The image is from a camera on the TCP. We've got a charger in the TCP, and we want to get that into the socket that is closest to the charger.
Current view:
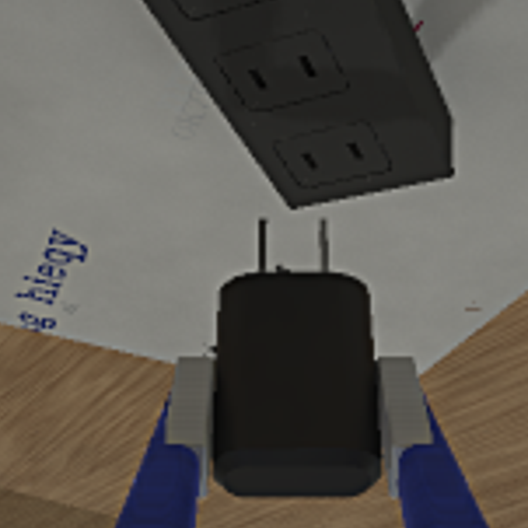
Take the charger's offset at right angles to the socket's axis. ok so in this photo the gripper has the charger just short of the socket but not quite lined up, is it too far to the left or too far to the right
too far to the right
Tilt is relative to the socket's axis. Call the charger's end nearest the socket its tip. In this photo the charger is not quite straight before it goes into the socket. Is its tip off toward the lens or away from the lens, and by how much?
Away from the lens, 7°
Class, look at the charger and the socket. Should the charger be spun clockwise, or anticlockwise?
anticlockwise
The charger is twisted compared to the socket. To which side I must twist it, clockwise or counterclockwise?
Counterclockwise
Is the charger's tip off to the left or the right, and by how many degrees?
The left, 4°
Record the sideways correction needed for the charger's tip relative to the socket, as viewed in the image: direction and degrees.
Right, 4°
